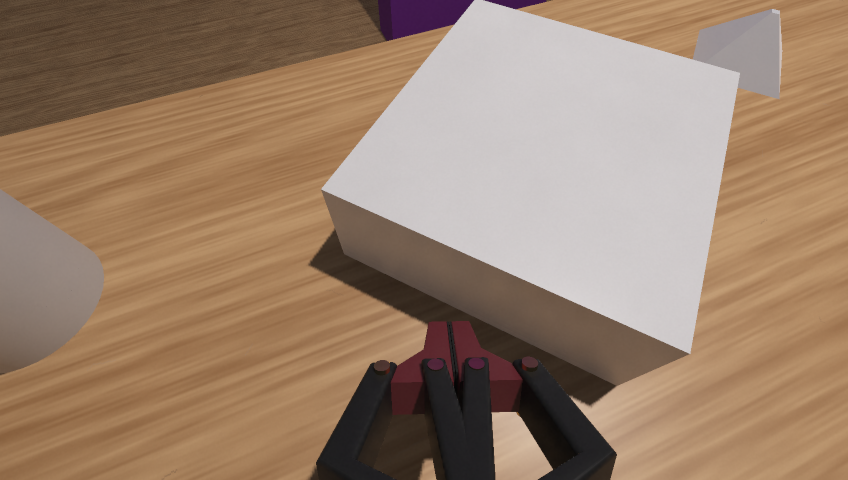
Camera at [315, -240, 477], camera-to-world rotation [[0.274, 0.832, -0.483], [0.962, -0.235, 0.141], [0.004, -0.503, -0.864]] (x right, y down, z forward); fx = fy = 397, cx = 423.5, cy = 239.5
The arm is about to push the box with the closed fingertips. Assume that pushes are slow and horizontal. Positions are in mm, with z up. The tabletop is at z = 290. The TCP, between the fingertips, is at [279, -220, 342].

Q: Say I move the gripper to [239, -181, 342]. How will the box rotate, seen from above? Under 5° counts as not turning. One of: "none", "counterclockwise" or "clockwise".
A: none

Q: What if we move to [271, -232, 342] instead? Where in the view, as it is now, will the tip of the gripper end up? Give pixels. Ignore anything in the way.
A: [411, 323]

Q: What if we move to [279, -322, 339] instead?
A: [140, 425]
